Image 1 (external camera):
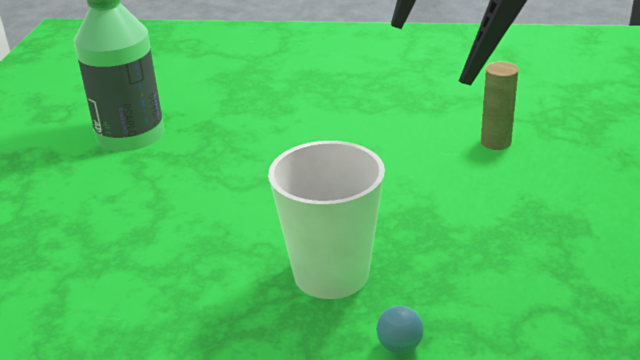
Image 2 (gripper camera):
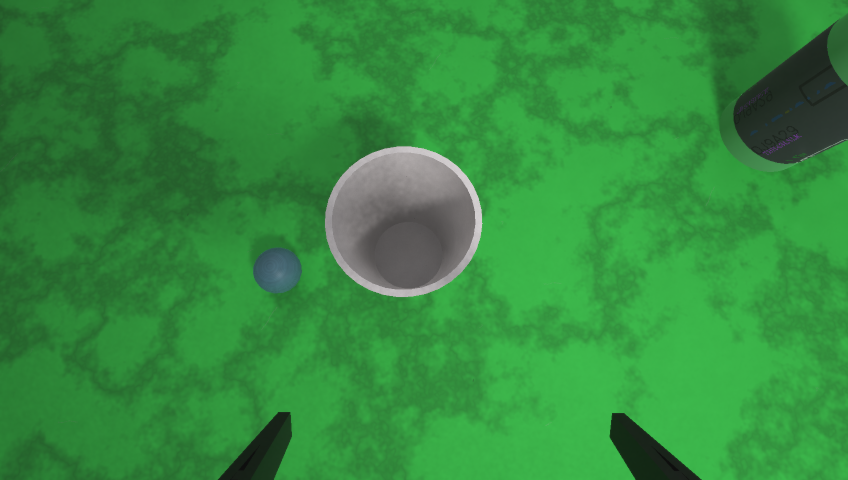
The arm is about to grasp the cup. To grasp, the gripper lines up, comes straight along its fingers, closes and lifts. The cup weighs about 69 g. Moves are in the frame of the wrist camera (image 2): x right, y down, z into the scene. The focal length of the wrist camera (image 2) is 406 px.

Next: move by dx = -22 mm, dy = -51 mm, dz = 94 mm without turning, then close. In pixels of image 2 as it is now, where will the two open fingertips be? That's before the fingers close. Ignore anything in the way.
(307, 250) and (490, 251)

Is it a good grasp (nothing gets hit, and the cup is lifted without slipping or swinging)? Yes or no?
Yes

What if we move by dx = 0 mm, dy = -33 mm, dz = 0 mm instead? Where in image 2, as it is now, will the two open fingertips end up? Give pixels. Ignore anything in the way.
(291, 316) and (610, 317)

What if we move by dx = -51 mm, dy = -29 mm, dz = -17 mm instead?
(81, 343) and (450, 344)
